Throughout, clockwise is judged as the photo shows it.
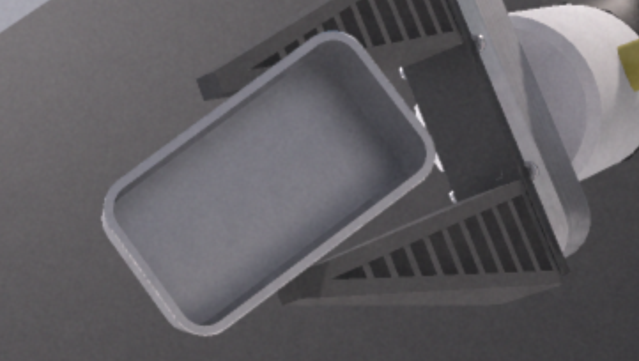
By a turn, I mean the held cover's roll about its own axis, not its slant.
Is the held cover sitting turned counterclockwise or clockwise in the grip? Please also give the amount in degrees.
Counterclockwise, 16°
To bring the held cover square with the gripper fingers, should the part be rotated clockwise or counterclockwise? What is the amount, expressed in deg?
Clockwise, 16°
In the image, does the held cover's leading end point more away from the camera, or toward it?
Toward
